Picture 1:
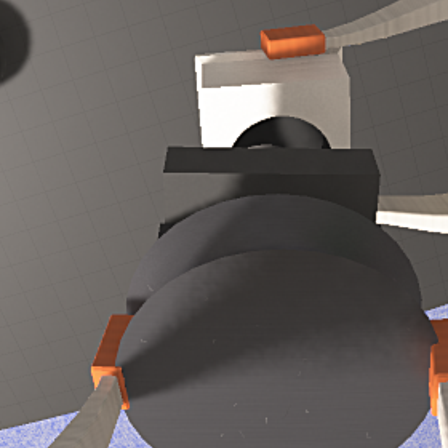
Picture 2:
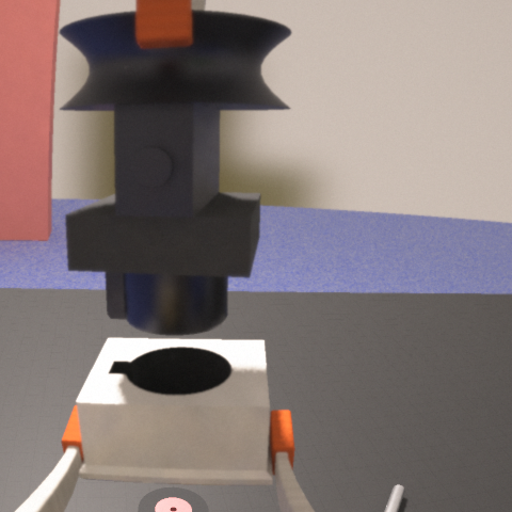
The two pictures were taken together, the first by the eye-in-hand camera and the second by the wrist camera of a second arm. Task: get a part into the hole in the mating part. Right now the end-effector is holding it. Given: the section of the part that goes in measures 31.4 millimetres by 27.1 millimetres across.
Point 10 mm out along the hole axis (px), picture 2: (177, 334)
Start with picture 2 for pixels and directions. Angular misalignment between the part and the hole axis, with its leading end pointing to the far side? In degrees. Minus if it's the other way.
-3
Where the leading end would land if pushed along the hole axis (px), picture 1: (261, 169)
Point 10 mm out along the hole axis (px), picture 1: (284, 182)
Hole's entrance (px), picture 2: (178, 368)
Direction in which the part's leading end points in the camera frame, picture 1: [-0.12, -0.39, 0.91]
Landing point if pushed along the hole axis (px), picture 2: (177, 360)
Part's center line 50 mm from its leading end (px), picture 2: (175, 124)
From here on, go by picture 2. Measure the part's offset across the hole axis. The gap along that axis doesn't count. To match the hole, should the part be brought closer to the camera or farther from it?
Closer
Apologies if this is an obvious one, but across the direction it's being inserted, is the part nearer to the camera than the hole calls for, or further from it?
further
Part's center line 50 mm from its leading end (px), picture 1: (273, 309)
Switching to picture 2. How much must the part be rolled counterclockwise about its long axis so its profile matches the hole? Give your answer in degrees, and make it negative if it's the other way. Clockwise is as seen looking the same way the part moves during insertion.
5
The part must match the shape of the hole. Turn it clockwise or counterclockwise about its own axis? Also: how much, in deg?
Counterclockwise, 5°
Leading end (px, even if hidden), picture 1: (265, 191)
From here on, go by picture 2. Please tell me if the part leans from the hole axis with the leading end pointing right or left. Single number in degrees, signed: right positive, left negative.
-1
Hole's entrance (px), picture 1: (280, 165)
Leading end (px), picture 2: (176, 318)
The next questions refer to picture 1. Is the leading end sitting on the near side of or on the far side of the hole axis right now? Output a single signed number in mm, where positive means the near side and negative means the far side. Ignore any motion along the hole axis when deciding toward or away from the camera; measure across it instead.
0
